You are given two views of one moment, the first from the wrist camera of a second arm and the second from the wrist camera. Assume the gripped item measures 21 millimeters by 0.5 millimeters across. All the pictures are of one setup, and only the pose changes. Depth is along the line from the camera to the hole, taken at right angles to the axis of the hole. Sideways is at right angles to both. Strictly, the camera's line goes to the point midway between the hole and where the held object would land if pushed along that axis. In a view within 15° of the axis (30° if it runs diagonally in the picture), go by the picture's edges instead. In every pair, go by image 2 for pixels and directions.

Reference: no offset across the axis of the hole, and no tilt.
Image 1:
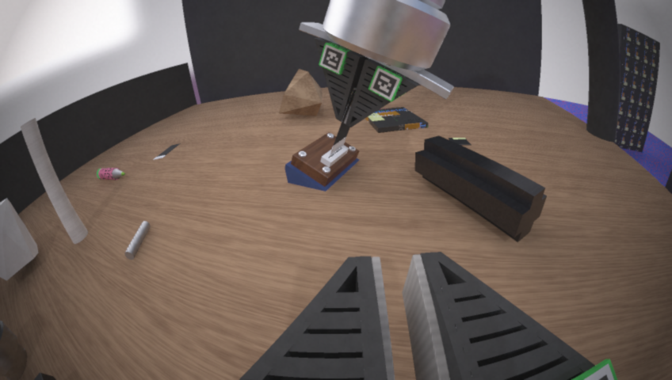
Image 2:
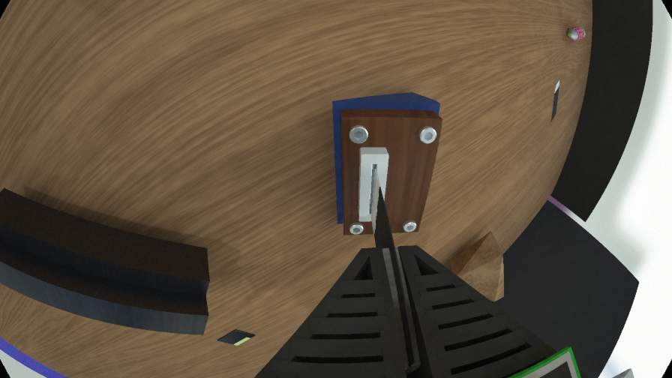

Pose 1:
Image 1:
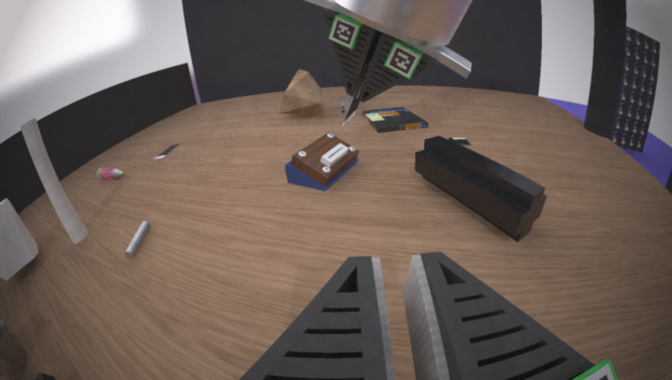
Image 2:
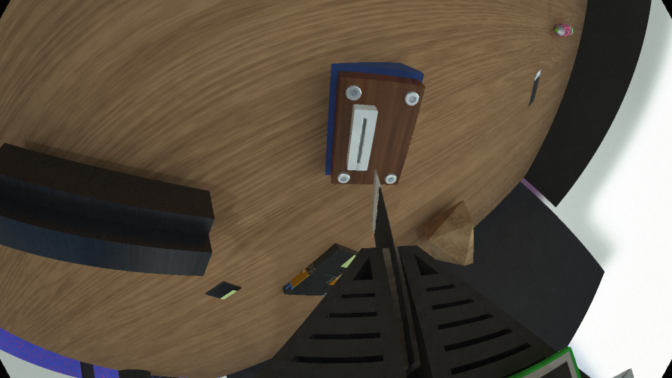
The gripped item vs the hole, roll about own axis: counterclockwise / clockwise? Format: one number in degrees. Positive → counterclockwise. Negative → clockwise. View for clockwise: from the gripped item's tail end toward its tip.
5.6

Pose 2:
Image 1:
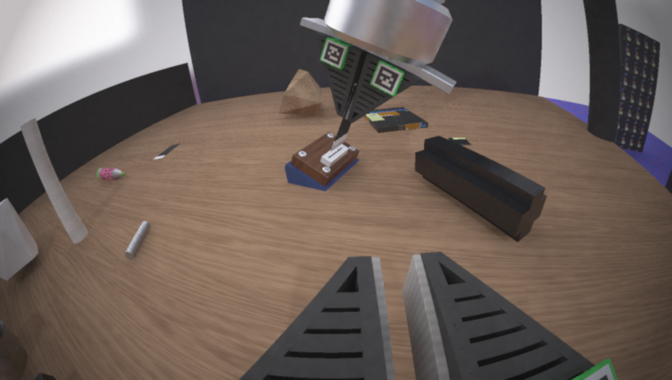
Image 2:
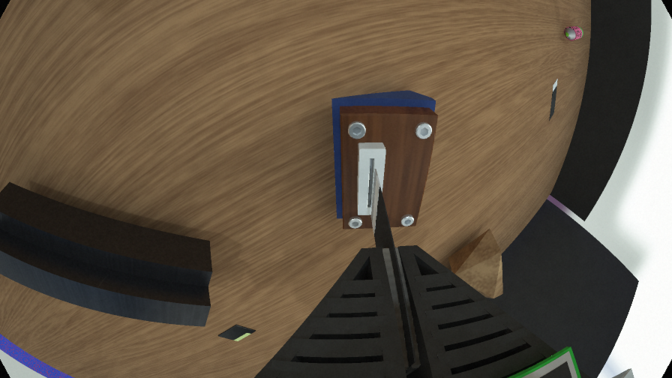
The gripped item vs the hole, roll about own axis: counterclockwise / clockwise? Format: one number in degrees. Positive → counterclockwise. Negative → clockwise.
0.0

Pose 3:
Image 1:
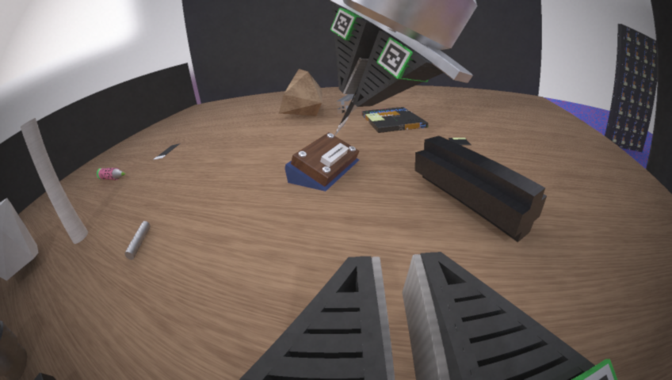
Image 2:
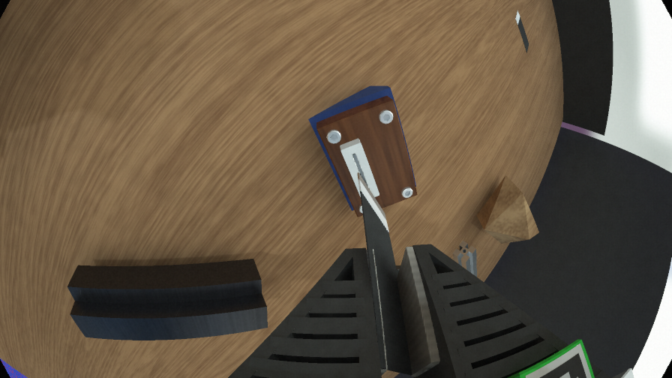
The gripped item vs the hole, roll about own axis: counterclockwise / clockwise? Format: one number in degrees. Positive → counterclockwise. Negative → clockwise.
9.9

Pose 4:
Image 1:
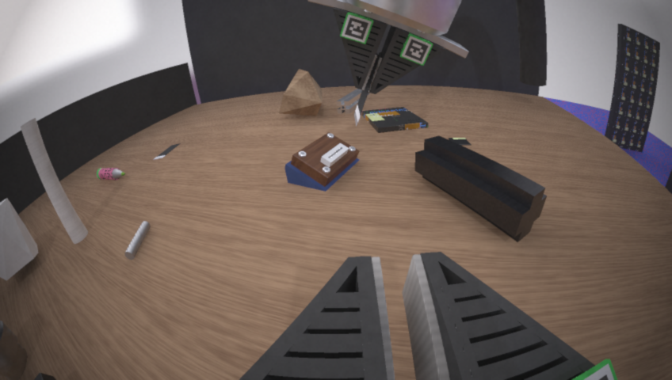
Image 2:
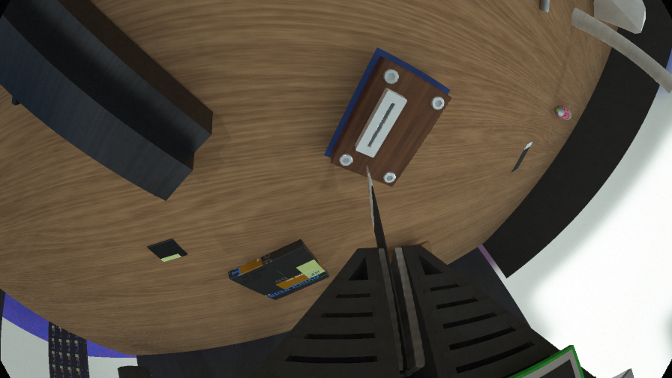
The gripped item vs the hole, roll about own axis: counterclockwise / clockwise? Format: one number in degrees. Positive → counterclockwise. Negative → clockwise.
32.6

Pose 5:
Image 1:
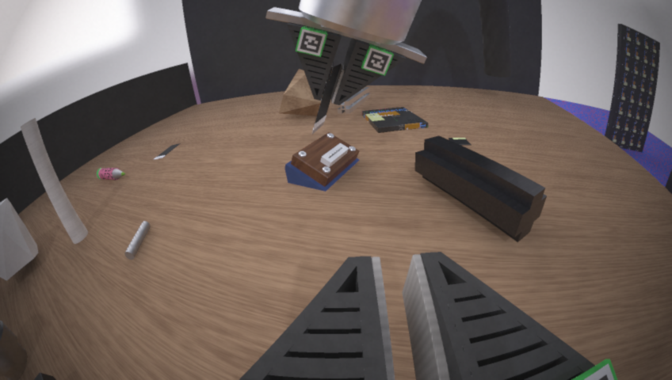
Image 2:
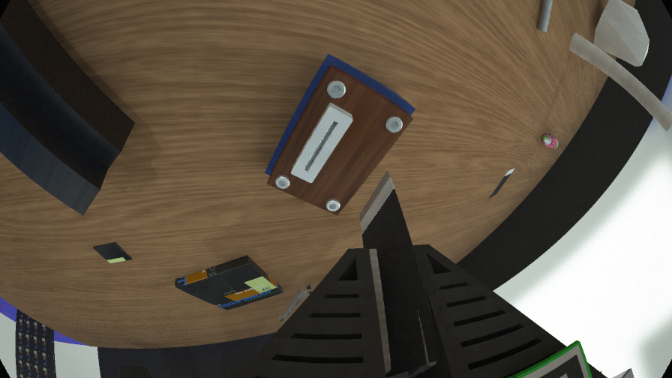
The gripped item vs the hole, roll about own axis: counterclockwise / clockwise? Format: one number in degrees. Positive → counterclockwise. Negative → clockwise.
8.2
